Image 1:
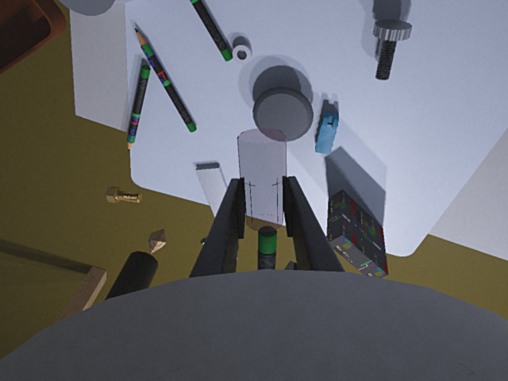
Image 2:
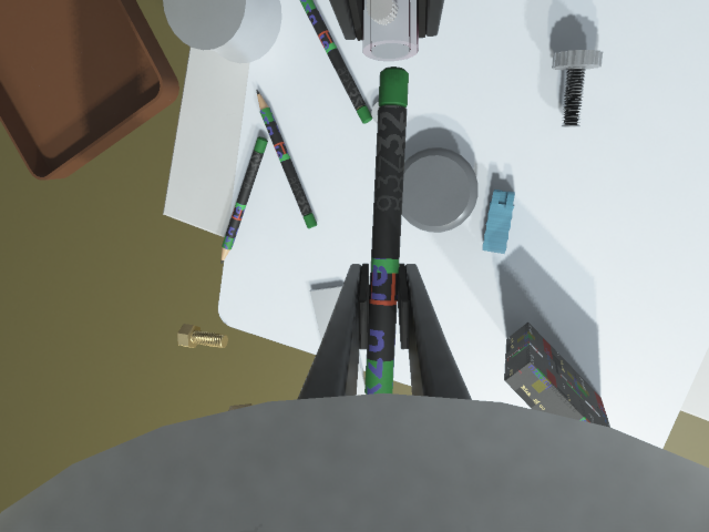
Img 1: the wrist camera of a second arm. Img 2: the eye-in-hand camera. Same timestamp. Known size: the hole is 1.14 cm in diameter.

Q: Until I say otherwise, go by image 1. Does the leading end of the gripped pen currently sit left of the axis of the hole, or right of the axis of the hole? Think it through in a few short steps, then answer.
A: Leading end at [267, 229], hole at [264, 221]
Gap along the axis ≈ 5.1 mm
Pushed straight in, it lands at [267, 220]
Its miss has a component of 2.5 px right
Scale that way ≈ 2.3 px/mm
Offset = 2.5 / 2.3 = 1.1 mm
So: Right

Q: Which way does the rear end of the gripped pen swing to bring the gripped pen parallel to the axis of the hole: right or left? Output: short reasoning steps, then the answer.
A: Leading end at [267, 229]
10 mm back along its center line: [267, 248]
If it were straight, that would be at [268, 248]
The difference has a component of 1.2 px left
At about 2.19 px/mm, that's 1.2 / 2.19 = 0.5 mm
Its rear end leans asin(0.5 / 10) = 3° that way, so its leading end points right
So: Right
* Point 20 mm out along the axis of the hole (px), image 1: [266, 258]
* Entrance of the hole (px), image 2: [390, 51]
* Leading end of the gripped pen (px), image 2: [394, 70]
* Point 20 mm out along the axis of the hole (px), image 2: [390, 121]
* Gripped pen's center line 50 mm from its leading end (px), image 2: [386, 242]
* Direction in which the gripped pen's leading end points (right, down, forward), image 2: [0.05, -1.00, -0.06]
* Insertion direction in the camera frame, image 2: [-0.01, -1.00, -0.04]
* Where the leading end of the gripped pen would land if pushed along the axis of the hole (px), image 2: [394, 52]

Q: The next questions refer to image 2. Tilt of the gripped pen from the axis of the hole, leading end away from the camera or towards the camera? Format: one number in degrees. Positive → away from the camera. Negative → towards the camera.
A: -1
